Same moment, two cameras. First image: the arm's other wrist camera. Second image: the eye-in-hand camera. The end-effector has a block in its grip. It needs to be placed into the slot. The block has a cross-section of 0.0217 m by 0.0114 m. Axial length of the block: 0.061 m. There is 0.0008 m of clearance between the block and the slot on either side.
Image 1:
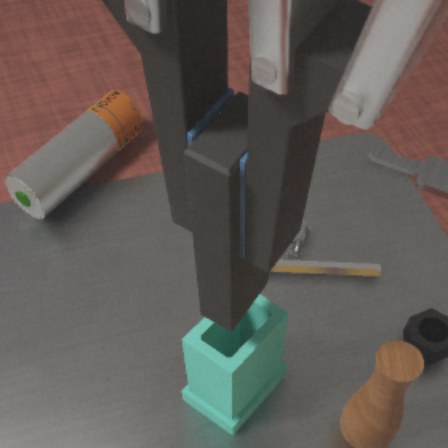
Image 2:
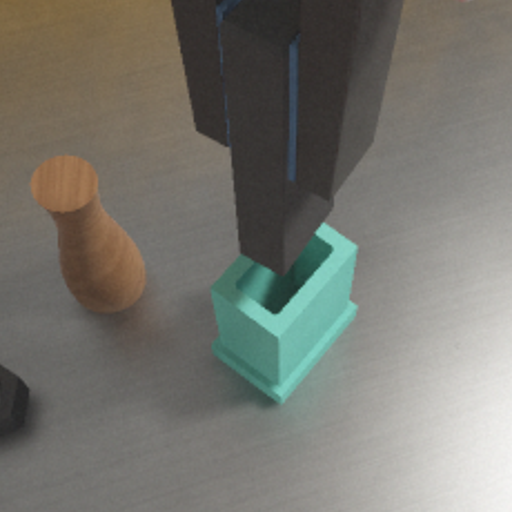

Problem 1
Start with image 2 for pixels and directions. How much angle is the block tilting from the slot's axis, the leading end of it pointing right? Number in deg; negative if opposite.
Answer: -0.3
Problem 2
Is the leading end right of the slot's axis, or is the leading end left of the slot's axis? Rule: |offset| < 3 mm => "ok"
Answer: ok
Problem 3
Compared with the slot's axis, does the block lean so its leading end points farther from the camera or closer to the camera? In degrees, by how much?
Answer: 4.0° closer
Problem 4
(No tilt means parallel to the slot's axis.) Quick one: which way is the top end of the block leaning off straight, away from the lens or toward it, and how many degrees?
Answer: Away from the lens, 4.0°
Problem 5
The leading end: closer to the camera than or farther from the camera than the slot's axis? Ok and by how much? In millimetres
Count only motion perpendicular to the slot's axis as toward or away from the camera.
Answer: 1 mm farther
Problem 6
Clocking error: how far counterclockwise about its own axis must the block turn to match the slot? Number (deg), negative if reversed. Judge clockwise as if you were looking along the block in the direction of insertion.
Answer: -6.4
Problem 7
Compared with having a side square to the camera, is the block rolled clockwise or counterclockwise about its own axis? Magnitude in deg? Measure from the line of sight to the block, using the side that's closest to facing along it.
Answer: 31.4° clockwise
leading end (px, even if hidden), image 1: (234, 299)
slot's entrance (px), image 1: (236, 325)
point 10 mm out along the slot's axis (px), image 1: (236, 307)
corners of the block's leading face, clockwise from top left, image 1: (238, 268), (265, 283), (231, 331), (203, 315)
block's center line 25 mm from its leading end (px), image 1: (234, 244)
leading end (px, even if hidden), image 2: (287, 231)
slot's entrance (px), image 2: (285, 266)
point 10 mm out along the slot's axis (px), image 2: (284, 245)
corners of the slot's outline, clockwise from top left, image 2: (293, 218), (335, 248), (276, 316), (233, 285)
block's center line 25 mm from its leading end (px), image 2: (287, 155)
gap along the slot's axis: 15 mm
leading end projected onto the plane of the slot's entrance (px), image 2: (287, 264)
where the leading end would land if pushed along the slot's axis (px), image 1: (234, 327)
